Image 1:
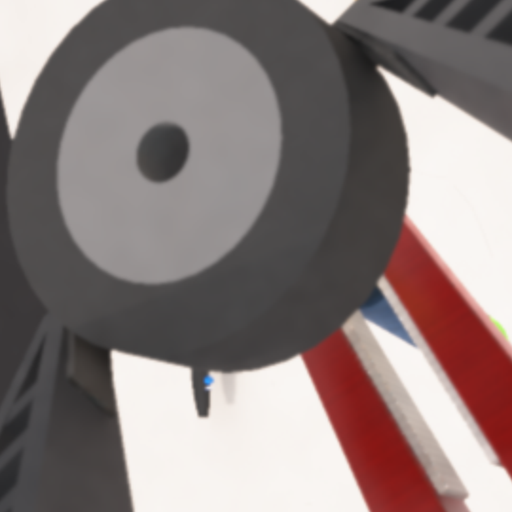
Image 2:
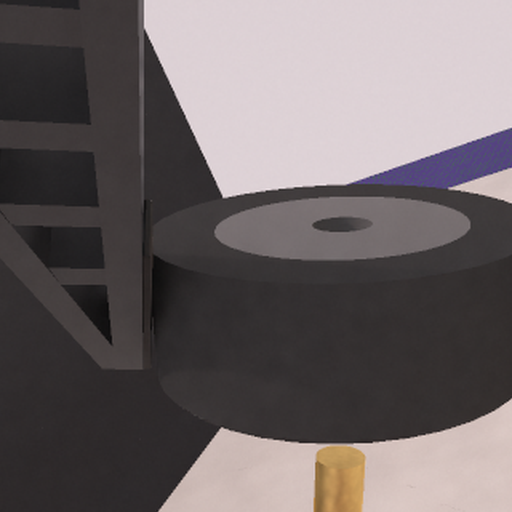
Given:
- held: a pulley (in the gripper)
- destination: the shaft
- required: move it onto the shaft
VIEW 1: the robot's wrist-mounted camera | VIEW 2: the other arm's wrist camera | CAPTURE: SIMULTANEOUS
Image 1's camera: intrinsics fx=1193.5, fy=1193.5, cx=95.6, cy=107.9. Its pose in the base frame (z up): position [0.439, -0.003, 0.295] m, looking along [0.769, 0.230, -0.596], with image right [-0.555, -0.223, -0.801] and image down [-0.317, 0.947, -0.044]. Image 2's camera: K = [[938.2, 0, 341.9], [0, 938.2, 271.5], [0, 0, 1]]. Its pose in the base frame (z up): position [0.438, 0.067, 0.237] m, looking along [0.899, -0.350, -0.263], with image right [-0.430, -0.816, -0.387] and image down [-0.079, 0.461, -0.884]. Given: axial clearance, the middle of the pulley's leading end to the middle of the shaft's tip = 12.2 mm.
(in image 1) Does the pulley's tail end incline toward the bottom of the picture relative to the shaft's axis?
yes
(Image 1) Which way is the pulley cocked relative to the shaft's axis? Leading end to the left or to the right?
right
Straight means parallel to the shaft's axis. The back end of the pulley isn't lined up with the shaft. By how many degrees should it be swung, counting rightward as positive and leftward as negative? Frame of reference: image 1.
+4°
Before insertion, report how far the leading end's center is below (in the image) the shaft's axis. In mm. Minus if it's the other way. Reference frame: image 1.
-0.1
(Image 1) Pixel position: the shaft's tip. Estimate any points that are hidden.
(279, 216)
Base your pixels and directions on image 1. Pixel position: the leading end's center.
(237, 187)
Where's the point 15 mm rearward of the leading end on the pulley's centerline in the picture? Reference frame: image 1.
(167, 154)
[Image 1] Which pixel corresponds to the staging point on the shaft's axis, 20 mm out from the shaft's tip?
(205, 167)
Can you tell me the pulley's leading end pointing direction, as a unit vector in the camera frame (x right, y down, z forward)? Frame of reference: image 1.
[0.58, 0.28, 0.76]
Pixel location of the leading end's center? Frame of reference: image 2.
(346, 360)
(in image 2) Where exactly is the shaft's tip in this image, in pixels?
(340, 456)
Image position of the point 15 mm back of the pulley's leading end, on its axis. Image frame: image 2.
(342, 233)
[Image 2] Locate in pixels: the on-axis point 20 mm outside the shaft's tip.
(349, 295)
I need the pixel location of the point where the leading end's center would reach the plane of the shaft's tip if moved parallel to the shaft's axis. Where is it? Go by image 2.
(341, 456)
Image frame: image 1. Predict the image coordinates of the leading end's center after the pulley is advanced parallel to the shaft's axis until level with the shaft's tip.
(280, 215)
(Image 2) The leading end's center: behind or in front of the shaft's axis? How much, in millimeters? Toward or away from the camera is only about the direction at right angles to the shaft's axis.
0.0 mm
